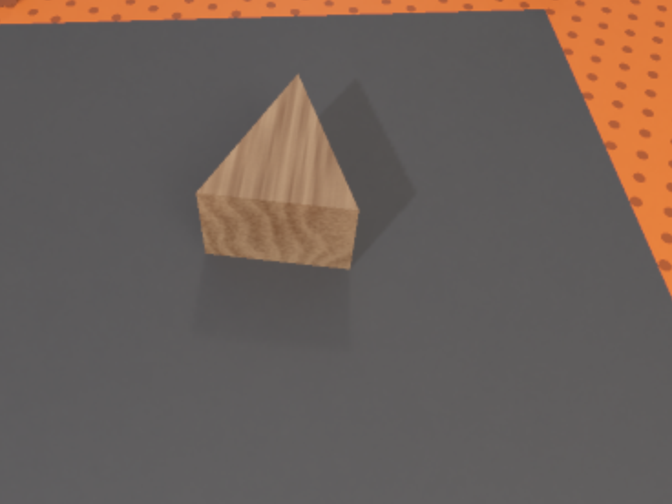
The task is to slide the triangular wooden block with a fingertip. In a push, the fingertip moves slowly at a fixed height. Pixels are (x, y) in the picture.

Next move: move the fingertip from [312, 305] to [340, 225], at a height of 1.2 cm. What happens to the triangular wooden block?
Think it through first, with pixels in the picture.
In the picture, it goes mostly up.
The center of mass is at [284, 187]. Projected to the push's height, it's at [284, 197].
The push's line passes right of the center of mass.
Pushing up, right of the center of mass, turns it counterclockwise.
Answer: It slides, and turns counterclockwise by about 30° (seen from above).
